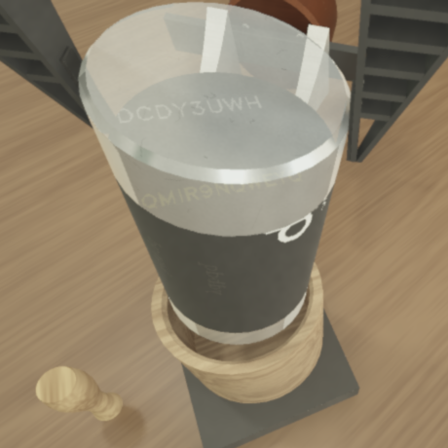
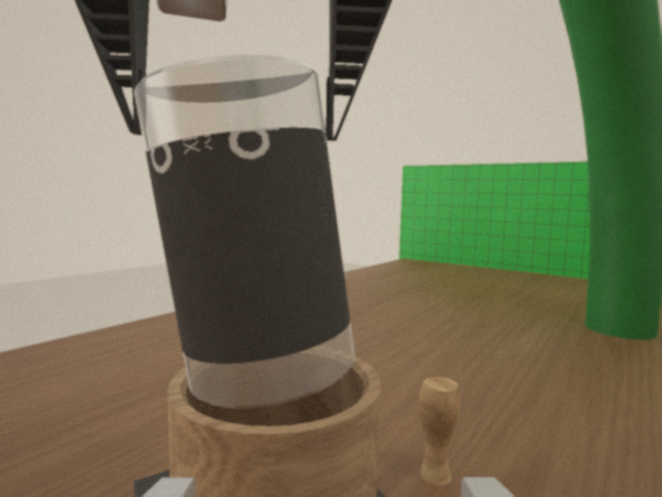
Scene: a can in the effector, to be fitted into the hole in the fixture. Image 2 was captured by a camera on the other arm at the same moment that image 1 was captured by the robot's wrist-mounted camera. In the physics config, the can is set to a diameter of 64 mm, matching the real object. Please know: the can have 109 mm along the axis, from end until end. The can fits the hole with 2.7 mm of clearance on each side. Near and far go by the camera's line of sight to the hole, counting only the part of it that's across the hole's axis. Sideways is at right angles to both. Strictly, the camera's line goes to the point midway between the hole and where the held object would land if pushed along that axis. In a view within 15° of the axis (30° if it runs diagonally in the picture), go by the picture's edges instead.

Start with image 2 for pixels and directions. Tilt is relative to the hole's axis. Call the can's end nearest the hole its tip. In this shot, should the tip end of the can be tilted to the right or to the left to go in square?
It should be tilted to the left.

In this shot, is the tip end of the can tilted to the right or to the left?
It's tilted to the right.

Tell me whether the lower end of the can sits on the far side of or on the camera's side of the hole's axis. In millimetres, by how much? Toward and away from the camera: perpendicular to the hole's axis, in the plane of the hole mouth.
camera's side, 3 mm
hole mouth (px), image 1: (239, 292)
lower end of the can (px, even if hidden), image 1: (240, 283)
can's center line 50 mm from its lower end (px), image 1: (236, 221)
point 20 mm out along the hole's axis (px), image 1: (230, 271)
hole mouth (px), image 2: (277, 378)
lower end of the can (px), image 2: (274, 369)
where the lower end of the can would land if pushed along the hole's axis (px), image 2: (274, 380)
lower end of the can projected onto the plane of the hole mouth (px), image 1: (242, 287)

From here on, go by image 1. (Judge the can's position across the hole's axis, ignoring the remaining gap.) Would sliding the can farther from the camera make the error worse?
Yes

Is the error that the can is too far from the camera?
Yes
